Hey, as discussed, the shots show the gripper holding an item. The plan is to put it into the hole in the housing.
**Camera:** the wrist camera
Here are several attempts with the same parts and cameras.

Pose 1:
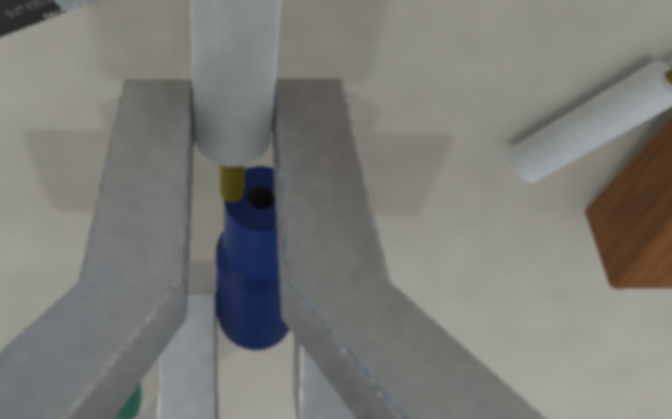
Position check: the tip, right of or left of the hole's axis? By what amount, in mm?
4.8 mm left

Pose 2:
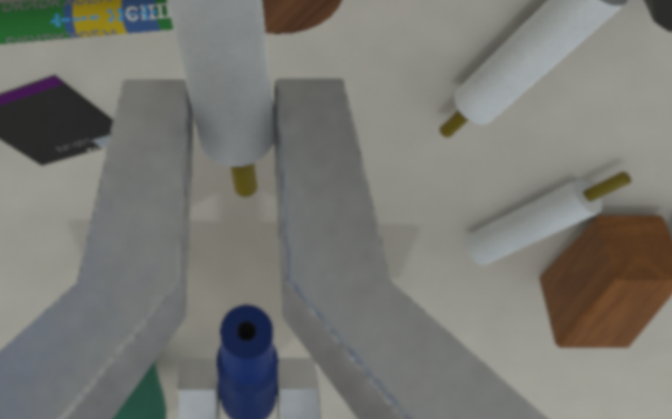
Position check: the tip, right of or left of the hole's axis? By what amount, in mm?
0.5 mm right

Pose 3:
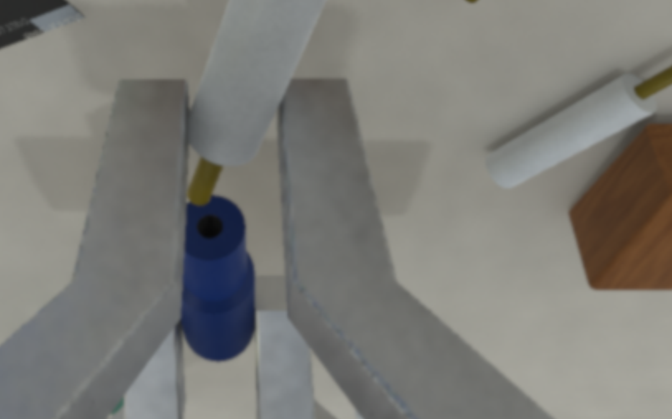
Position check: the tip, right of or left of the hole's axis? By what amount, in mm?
1.4 mm left

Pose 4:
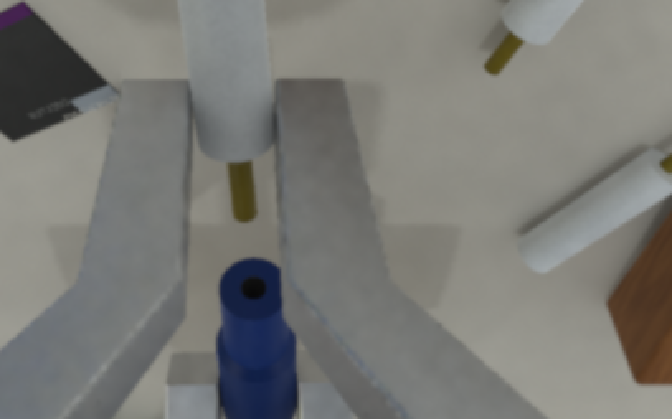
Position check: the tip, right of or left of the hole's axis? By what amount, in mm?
0.8 mm left

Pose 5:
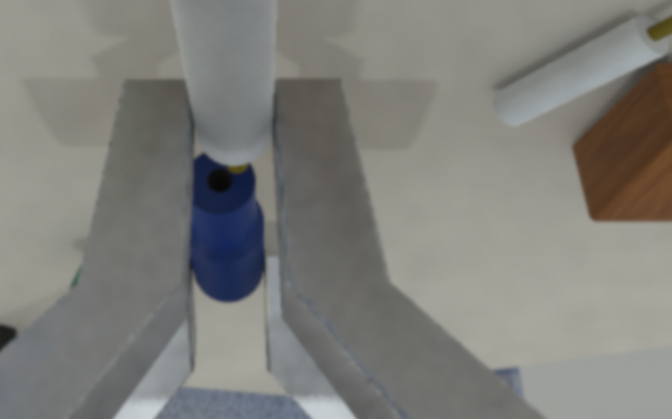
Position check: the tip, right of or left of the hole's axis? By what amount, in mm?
3.1 mm right

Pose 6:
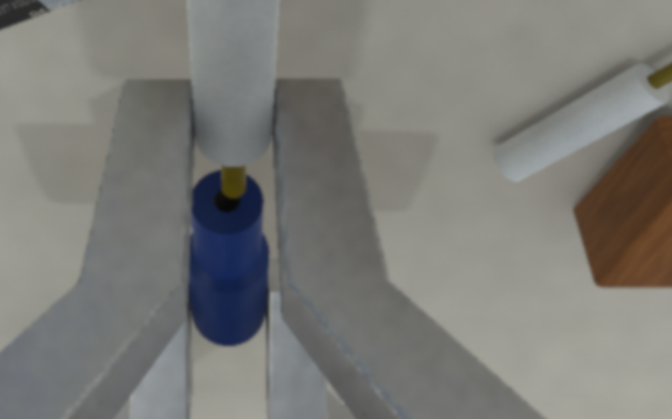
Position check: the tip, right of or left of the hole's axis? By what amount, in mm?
1.1 mm right
